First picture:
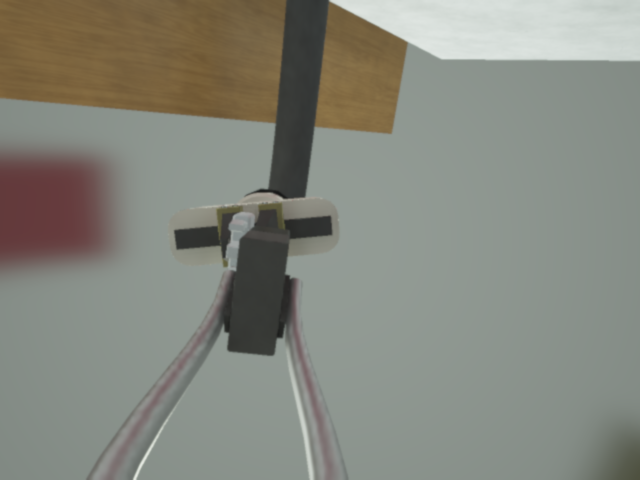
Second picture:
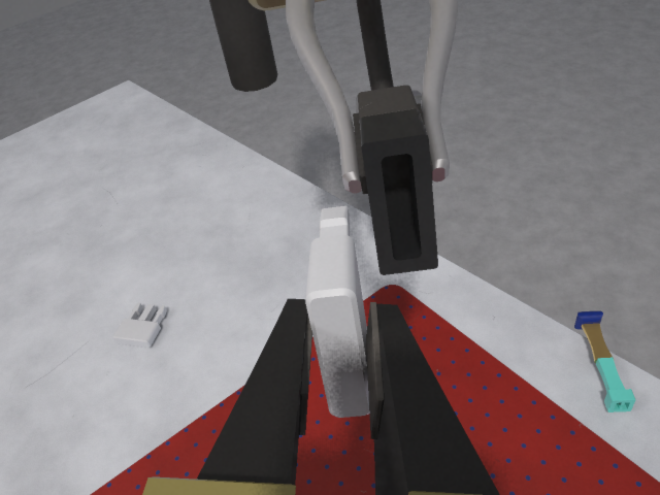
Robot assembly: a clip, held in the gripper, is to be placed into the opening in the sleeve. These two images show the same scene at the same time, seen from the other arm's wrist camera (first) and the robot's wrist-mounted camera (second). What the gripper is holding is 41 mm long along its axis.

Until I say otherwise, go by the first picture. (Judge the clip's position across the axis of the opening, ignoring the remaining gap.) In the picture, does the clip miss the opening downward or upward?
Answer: It misses upward in the picture.

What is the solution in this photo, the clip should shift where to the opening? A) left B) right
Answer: B

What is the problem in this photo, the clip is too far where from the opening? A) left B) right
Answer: A

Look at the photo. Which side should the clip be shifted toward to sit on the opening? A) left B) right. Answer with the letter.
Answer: B
